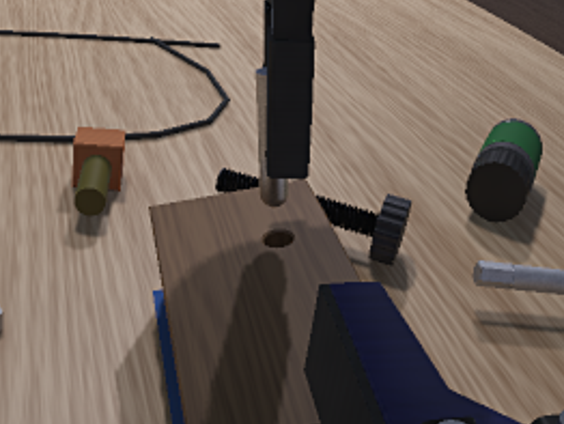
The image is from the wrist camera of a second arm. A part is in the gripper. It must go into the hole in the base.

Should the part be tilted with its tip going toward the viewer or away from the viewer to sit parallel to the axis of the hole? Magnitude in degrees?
4° away
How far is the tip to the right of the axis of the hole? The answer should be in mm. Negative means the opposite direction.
-0.2
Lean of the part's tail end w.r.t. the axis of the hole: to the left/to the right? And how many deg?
3° right
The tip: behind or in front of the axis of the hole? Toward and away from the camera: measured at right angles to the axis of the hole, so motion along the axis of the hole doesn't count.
behind
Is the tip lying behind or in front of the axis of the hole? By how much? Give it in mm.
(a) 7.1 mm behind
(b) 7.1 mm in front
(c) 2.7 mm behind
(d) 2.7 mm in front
c
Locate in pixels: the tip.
(274, 205)
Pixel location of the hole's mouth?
(278, 238)
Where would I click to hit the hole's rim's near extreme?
(278, 246)
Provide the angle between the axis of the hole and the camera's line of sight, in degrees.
57
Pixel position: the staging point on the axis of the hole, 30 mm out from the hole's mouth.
(266, 106)
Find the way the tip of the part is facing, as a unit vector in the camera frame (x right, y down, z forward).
[0.11, 0.90, 0.43]
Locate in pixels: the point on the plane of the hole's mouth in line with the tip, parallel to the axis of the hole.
(276, 231)
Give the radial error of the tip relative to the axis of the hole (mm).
2.7
